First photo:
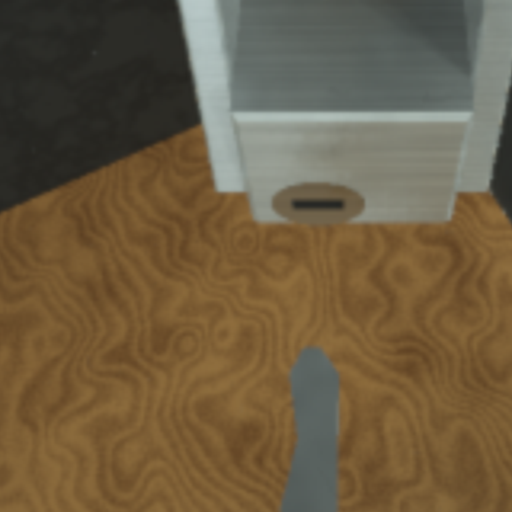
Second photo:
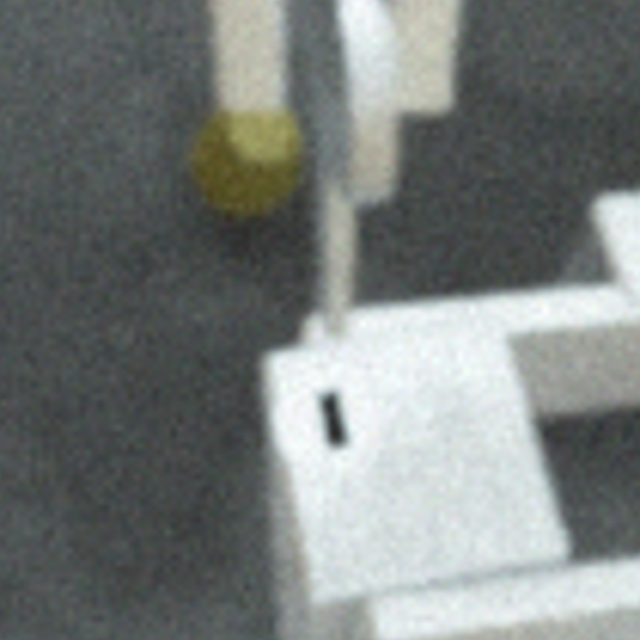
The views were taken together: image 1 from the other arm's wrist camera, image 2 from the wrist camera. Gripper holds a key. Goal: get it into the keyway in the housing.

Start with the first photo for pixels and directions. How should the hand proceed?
It's lined up and straight, so slide it straight in.
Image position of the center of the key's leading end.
[312, 349]
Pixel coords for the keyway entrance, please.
[318, 204]
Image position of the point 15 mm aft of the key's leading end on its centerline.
[308, 491]
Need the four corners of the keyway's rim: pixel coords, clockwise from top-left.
[291, 199], [344, 199], [344, 209], [292, 209]
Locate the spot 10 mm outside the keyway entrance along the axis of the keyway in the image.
[316, 277]
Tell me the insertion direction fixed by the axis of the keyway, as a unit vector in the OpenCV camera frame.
[0.00, -0.82, 0.57]
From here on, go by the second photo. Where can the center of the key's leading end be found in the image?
[332, 327]
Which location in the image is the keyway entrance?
[333, 419]
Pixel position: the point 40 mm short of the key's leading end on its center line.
[335, 66]
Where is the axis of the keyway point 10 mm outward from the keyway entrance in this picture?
[333, 373]
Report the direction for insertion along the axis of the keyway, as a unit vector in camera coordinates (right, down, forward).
[0.00, 0.67, 0.74]
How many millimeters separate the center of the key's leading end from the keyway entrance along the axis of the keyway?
18.7 mm
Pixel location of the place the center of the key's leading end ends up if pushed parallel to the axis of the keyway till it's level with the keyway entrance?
[332, 417]
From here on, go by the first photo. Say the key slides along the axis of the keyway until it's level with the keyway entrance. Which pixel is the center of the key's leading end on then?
[316, 204]
